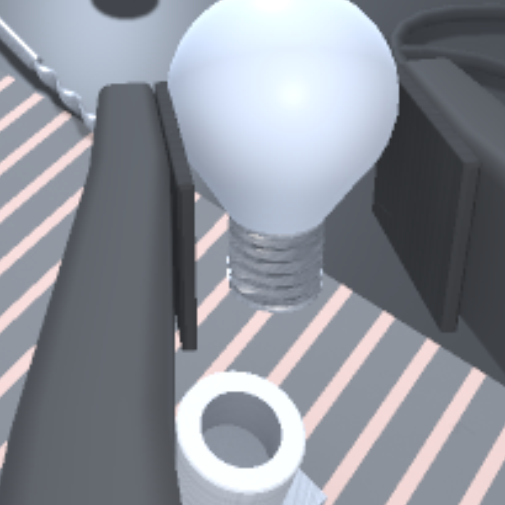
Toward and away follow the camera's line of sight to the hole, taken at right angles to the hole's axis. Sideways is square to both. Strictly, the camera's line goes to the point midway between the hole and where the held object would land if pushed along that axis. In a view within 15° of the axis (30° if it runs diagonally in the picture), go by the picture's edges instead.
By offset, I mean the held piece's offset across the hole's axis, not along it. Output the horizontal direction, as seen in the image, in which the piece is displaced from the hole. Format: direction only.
left

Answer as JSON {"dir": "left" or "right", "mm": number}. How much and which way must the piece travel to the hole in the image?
{"dir": "right", "mm": 2}

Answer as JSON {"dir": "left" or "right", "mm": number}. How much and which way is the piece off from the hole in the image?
{"dir": "left", "mm": 2}

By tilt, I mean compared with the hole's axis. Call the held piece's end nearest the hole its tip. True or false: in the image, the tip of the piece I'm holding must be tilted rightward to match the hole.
False

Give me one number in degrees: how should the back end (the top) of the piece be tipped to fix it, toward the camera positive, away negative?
+16°

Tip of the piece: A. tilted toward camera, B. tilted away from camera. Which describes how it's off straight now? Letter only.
A

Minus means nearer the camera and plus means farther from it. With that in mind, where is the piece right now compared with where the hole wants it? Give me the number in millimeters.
+2 mm

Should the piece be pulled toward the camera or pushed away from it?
pulled
